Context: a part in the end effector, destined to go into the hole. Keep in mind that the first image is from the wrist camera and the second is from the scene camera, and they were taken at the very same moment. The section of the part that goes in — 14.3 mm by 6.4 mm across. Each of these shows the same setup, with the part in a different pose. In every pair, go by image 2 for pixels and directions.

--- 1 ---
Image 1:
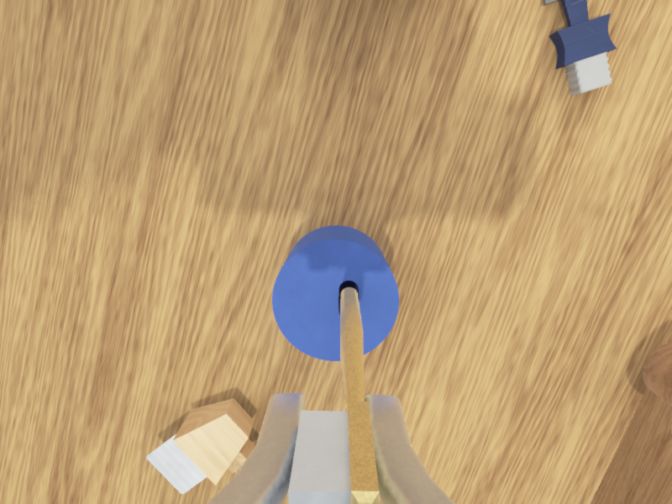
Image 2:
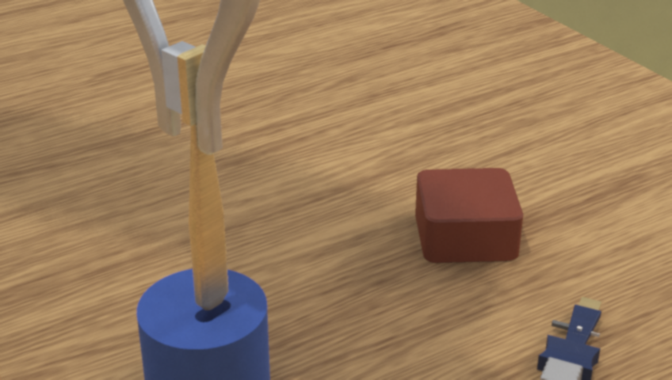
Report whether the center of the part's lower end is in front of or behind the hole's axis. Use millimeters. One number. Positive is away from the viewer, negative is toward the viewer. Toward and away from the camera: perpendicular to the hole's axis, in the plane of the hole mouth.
0

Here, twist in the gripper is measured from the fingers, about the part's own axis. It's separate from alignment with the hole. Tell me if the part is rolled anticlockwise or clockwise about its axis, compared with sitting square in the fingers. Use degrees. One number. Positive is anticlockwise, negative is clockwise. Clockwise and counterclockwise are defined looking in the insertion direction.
0

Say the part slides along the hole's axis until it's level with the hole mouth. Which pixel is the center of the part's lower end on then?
(213, 310)

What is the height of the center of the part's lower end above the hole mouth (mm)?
3

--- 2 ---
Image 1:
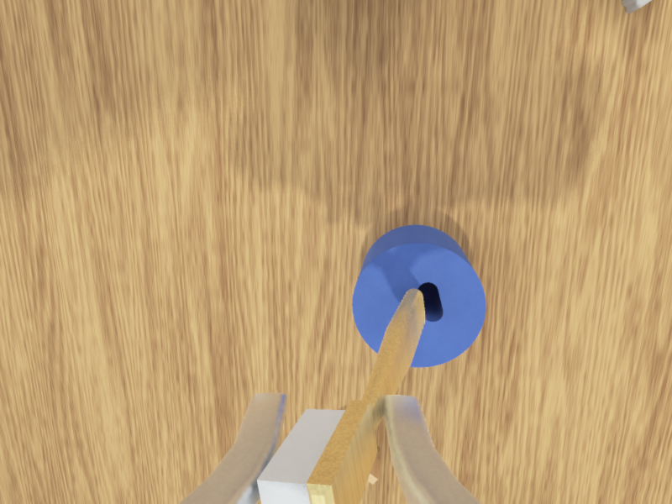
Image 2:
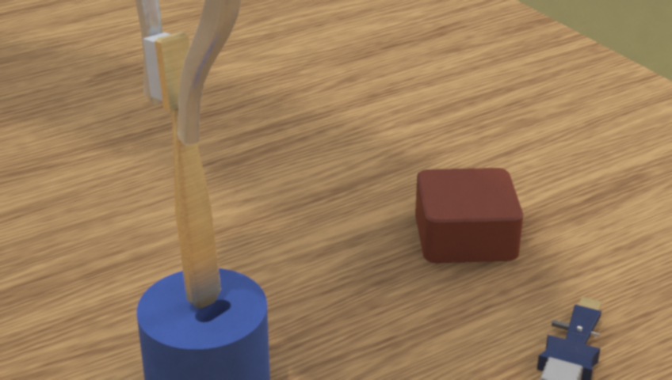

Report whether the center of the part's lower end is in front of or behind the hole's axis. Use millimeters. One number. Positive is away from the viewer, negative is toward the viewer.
4

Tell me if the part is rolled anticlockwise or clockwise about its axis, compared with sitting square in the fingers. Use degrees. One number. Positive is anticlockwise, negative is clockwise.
10

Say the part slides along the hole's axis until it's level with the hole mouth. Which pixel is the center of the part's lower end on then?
(205, 304)

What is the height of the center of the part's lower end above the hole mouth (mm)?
1

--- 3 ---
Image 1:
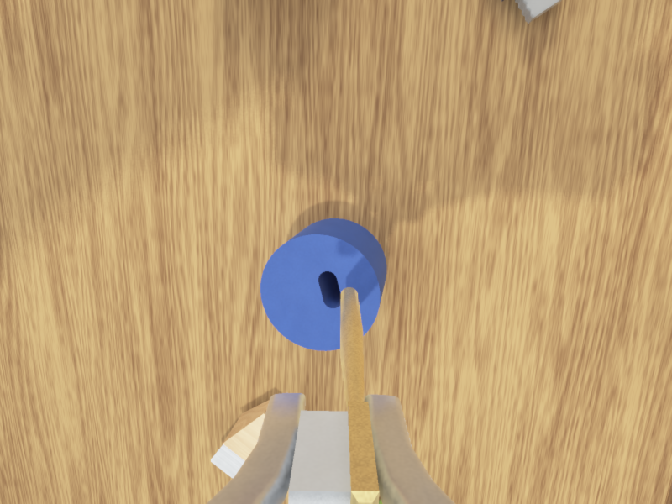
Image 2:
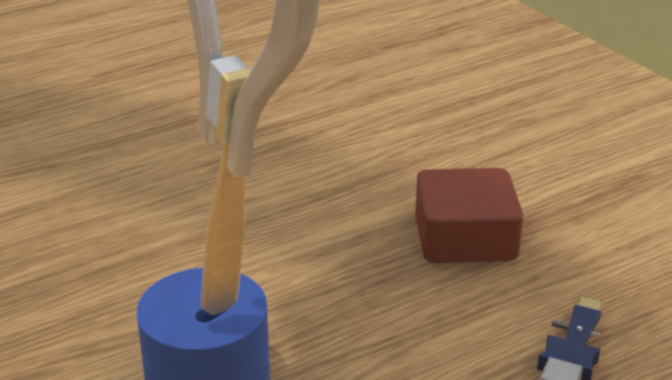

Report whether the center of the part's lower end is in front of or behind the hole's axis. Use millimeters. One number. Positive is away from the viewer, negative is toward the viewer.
-9

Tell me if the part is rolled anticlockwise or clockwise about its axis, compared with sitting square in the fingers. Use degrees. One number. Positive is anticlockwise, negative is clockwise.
0

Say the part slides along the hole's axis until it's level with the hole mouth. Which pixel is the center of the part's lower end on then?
(219, 324)

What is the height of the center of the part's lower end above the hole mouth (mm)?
7

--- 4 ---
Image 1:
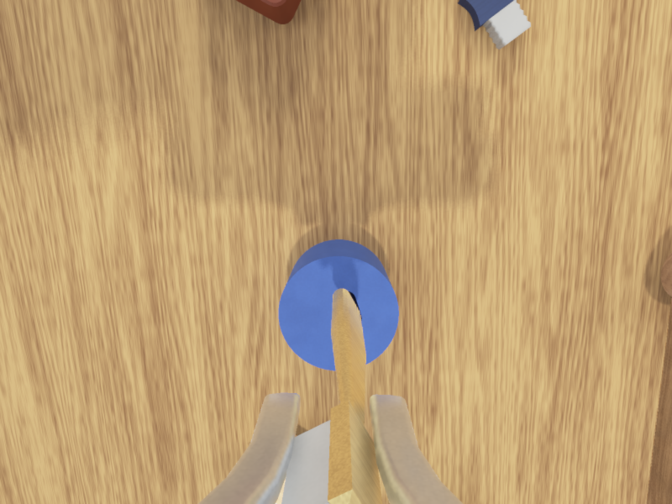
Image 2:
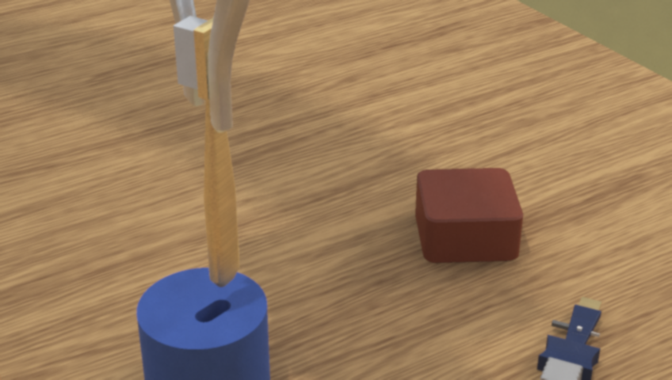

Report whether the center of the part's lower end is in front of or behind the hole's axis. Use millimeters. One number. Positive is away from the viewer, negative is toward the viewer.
4

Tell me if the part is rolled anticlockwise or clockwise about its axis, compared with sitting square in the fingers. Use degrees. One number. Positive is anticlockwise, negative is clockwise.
30

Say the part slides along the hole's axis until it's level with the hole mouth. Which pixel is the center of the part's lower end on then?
(226, 303)

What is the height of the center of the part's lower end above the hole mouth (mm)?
11
